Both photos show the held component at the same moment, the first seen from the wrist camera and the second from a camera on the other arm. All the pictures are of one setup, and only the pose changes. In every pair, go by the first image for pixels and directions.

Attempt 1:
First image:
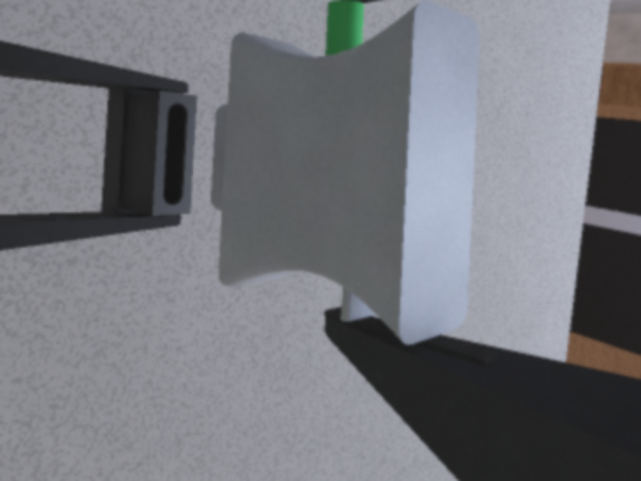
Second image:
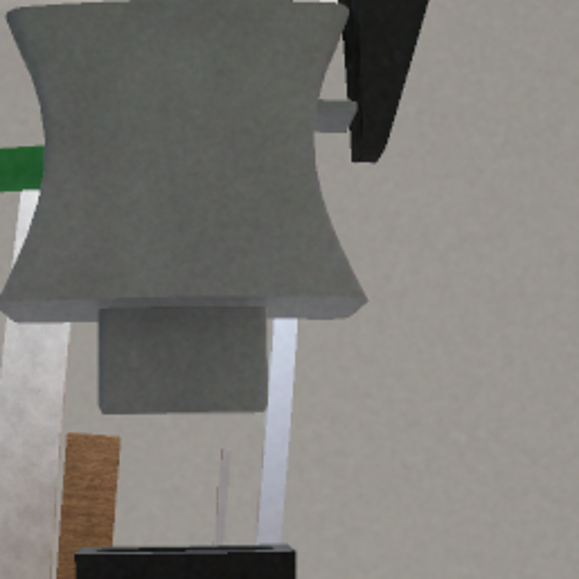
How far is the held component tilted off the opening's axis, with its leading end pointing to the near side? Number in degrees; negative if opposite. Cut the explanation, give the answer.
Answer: 0
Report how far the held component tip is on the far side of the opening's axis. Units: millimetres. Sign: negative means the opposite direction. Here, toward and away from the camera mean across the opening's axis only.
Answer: 0
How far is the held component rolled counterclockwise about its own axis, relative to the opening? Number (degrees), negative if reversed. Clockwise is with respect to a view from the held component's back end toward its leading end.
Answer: 0
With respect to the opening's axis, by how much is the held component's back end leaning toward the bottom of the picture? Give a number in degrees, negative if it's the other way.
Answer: 0
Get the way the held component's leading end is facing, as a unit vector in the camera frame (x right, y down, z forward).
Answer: [-0.74, -0.02, 0.67]

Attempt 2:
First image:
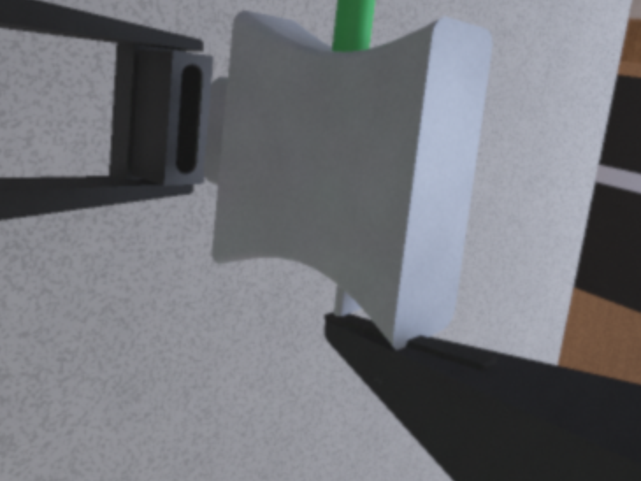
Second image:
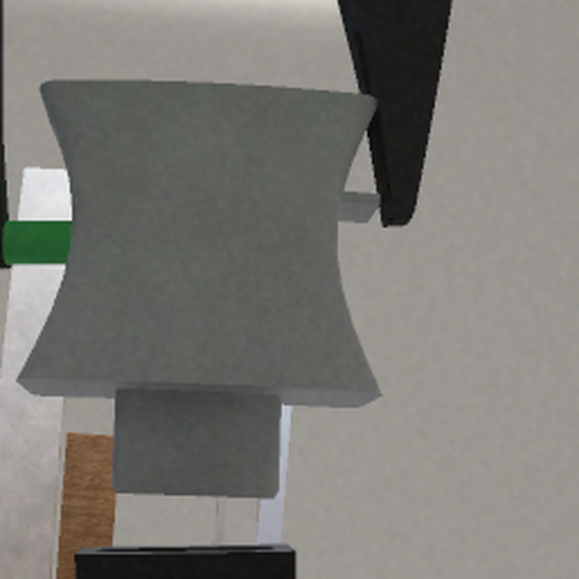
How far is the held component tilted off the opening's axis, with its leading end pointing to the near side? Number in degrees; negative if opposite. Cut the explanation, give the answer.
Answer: 4
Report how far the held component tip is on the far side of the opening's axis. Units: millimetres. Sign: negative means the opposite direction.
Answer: 2
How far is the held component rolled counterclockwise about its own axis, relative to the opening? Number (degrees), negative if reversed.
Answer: 1
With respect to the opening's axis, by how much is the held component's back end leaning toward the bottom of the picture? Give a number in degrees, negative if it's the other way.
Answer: 2
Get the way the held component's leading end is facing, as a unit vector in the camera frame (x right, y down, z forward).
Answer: [-0.76, -0.16, 0.62]

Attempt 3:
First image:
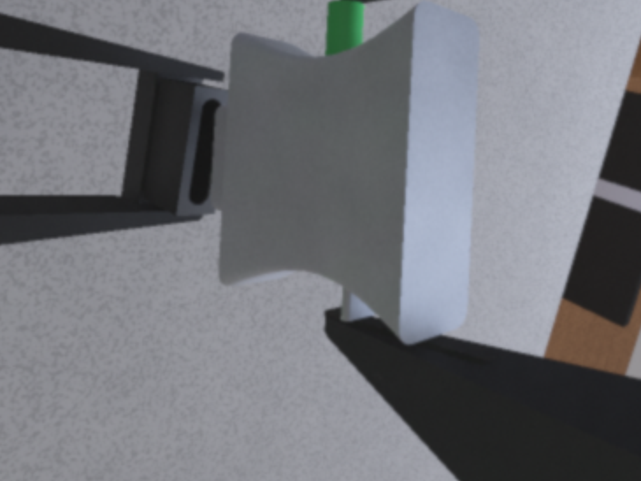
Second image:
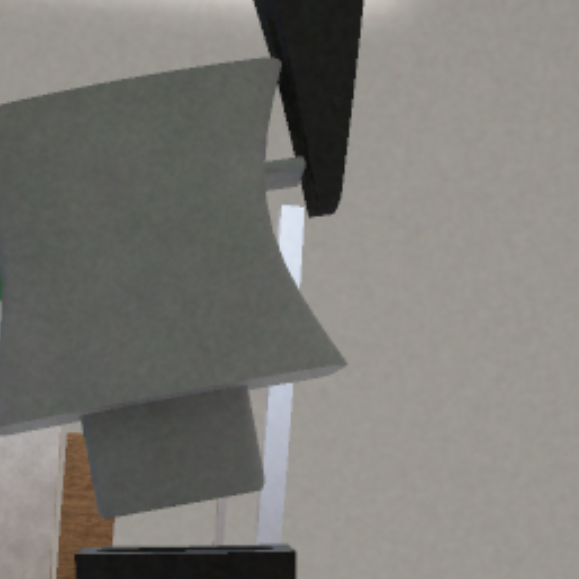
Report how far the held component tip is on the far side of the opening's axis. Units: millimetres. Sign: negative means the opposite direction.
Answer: 0
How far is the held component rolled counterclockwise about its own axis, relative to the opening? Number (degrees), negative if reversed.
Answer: 0
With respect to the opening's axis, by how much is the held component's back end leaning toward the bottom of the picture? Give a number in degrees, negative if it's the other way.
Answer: -9
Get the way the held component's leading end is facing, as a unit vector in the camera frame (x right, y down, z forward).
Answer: [-0.74, -0.02, 0.67]

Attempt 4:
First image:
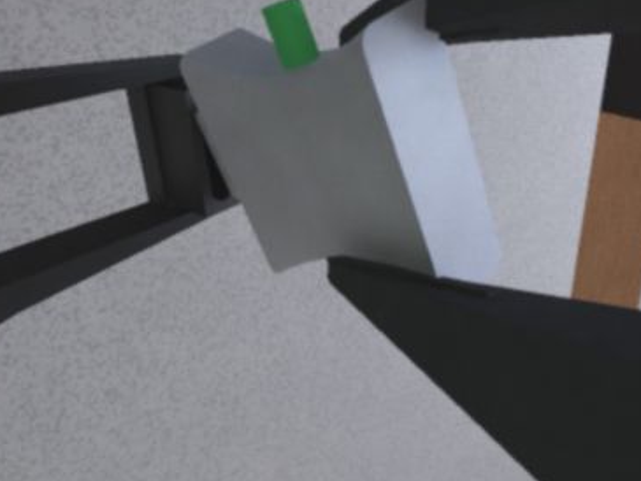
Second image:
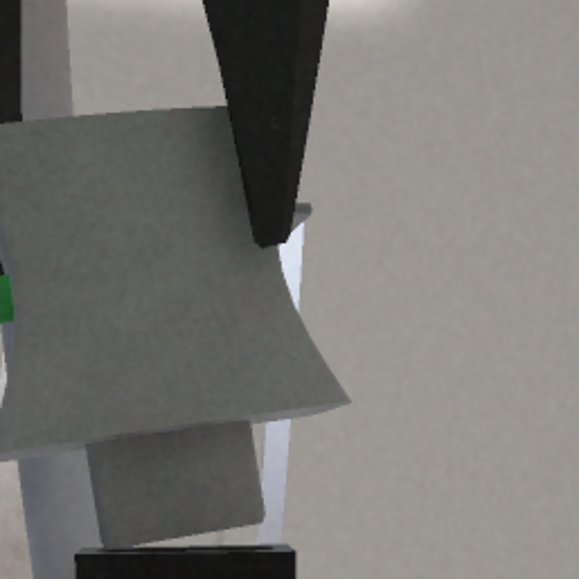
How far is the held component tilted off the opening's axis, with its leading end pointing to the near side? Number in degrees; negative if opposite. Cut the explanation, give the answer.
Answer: -3
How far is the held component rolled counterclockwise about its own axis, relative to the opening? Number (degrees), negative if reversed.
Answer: 12
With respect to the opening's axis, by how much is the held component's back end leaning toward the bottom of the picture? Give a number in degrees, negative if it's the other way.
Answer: -8
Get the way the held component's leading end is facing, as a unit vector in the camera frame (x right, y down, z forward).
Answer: [-0.74, -0.02, 0.67]

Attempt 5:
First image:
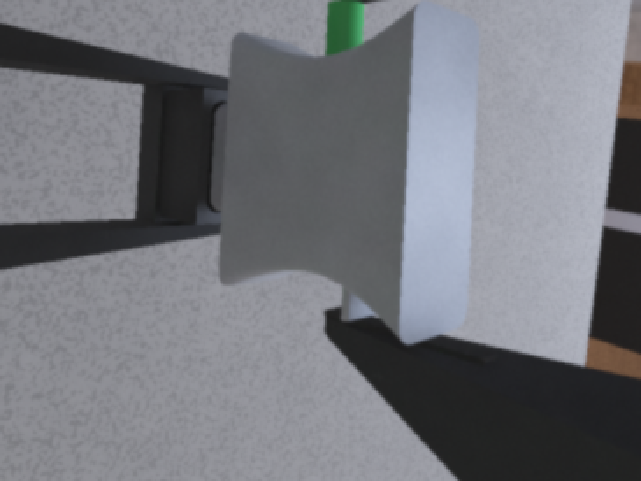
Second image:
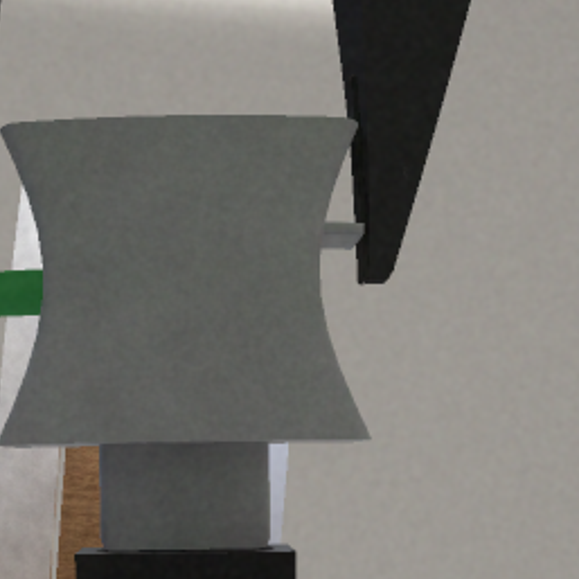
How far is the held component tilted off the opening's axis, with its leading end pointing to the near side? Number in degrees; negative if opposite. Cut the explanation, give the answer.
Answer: 0
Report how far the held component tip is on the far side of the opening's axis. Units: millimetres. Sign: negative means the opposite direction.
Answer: 0
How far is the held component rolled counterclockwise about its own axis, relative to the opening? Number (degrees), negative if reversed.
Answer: 0
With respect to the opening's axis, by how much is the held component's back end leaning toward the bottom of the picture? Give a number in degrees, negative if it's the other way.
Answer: 0
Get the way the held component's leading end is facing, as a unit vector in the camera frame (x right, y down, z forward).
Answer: [-0.74, -0.02, 0.67]
